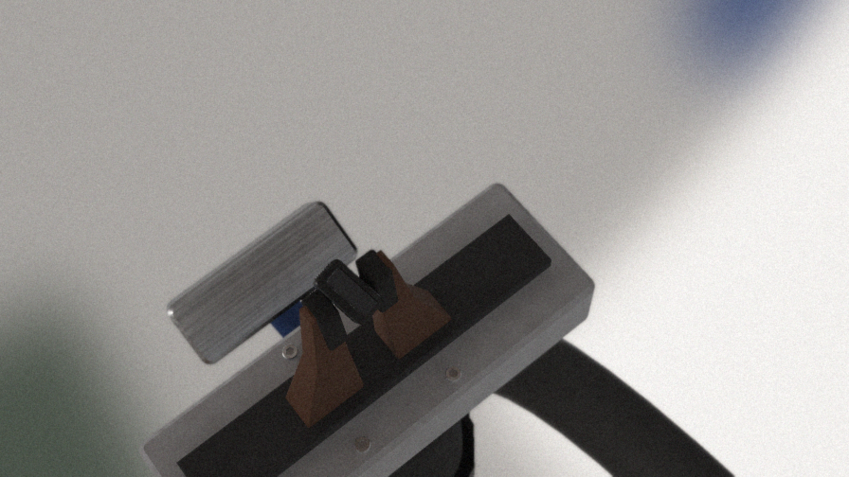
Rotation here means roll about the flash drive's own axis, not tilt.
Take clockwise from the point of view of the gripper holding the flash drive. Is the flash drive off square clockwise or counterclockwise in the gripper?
Clockwise
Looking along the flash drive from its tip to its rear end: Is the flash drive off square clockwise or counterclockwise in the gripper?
Counterclockwise
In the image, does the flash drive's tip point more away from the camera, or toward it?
Toward
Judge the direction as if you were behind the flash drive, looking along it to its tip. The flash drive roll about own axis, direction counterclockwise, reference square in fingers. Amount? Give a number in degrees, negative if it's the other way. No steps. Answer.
-12
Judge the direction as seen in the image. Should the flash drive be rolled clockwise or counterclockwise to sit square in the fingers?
Clockwise
